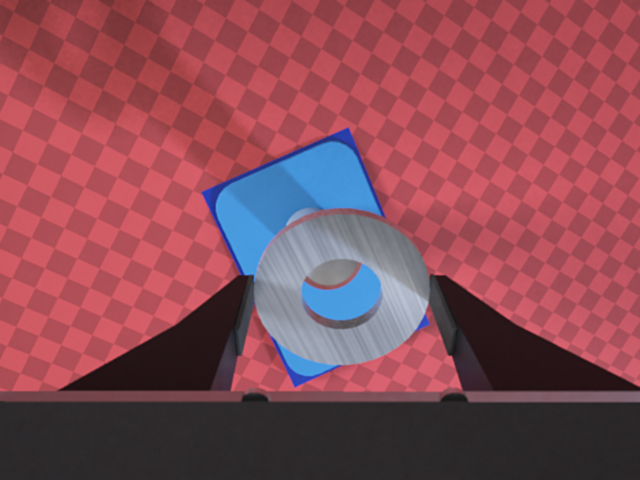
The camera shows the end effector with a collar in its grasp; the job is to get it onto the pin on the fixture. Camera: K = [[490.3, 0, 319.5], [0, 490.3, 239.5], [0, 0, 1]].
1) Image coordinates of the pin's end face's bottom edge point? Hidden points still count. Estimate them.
(329, 285)
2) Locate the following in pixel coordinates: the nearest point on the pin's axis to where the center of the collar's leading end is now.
(333, 261)
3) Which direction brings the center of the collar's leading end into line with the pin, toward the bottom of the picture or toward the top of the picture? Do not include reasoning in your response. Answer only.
Up
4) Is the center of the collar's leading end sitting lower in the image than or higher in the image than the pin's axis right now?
Lower
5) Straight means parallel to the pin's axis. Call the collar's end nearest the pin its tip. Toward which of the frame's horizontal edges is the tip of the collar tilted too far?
Toward the top edge
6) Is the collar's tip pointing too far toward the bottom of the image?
No
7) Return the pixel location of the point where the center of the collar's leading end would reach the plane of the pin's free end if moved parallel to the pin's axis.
(336, 280)
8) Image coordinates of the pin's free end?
(329, 256)
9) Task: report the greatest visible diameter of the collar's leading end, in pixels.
170
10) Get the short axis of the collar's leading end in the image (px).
147
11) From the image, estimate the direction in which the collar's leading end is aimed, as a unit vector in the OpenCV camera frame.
[0.00, -0.43, 0.90]
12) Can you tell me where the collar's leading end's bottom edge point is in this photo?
(339, 355)
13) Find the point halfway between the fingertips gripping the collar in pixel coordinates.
(341, 286)
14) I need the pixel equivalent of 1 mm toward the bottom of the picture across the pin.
3.2
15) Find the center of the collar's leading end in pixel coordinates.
(341, 286)
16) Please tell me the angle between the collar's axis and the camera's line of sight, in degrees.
30.8
